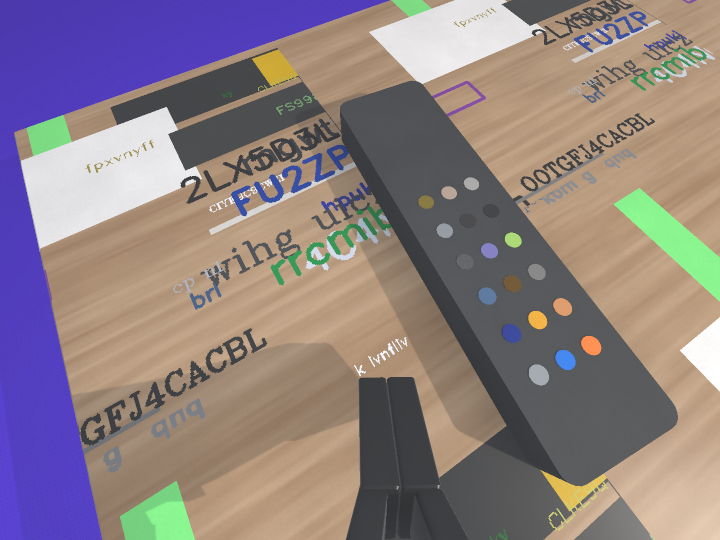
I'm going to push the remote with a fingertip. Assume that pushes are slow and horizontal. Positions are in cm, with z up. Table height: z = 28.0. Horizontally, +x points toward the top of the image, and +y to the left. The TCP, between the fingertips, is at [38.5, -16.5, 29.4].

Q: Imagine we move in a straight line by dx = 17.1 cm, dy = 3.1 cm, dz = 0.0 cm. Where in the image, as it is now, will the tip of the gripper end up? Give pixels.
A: [322, 76]

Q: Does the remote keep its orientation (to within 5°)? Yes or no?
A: Yes

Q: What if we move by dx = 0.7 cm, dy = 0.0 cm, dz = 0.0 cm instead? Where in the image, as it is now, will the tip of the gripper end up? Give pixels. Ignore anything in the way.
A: [384, 379]

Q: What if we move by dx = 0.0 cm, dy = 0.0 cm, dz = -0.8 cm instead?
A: [383, 399]

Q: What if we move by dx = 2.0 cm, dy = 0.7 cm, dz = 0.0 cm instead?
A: [366, 344]

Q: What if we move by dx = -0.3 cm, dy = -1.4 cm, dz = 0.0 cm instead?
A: [424, 409]
